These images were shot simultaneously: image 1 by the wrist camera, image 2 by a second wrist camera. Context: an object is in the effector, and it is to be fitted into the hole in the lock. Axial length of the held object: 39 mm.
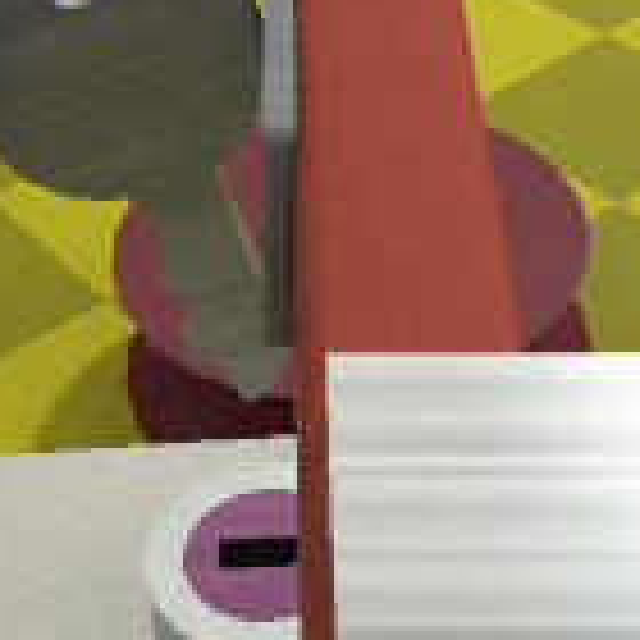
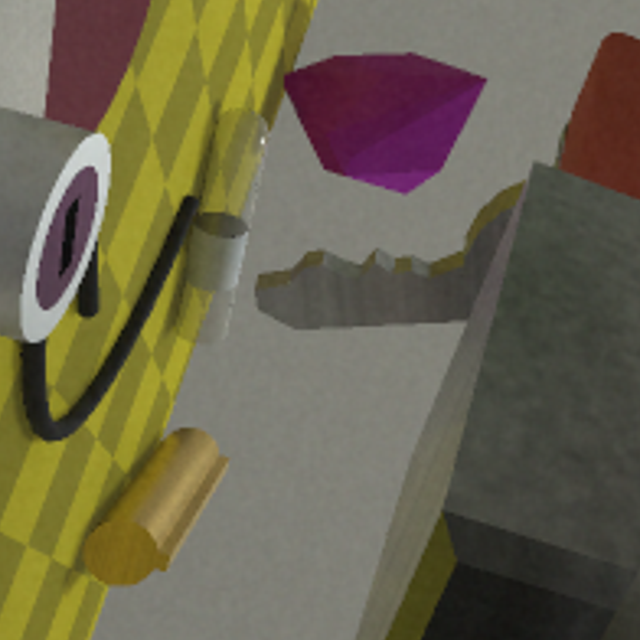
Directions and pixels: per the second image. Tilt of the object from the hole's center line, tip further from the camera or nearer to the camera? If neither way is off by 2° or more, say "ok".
Further
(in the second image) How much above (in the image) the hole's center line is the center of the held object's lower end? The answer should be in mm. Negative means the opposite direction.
-0.6
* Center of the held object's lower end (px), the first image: (258,386)
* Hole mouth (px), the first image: (267,552)
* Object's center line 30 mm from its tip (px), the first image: (101,29)
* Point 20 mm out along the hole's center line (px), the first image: (245,349)
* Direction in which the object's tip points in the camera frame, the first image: [0.35, 0.88, 0.31]
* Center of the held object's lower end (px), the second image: (258,291)
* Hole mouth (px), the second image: (68,237)
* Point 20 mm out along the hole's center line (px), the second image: (298,295)
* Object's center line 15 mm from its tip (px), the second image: (428,284)
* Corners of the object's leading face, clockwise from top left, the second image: (258,274), (261,293), (257,309), (254,290)
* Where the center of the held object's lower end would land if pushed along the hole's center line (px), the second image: (67,243)
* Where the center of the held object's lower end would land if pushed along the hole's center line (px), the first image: (276,552)
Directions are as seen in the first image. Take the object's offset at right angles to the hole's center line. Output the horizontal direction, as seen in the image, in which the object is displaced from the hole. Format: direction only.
right
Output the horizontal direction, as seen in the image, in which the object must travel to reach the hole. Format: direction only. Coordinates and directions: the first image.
left
